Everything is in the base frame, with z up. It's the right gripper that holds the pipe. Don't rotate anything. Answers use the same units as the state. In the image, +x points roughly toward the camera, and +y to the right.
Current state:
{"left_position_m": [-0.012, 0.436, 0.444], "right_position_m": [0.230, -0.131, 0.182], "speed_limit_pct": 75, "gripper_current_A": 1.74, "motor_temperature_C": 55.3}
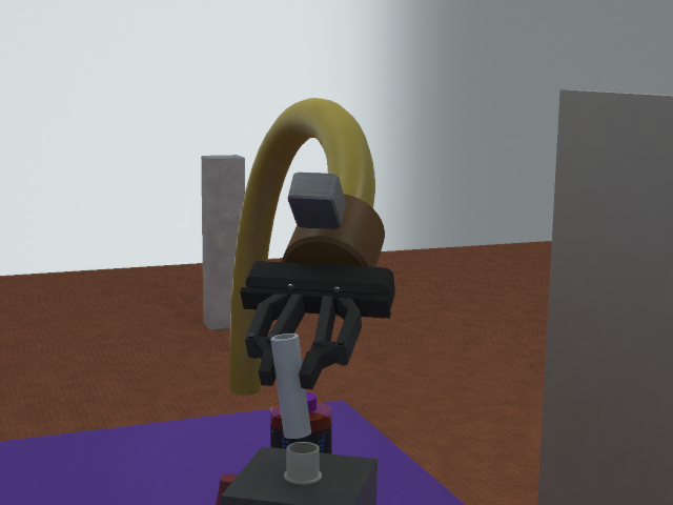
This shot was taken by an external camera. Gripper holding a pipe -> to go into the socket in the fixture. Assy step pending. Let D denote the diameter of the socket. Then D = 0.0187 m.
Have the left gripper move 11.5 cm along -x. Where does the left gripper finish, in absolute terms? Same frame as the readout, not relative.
[-0.127, 0.436, 0.444]
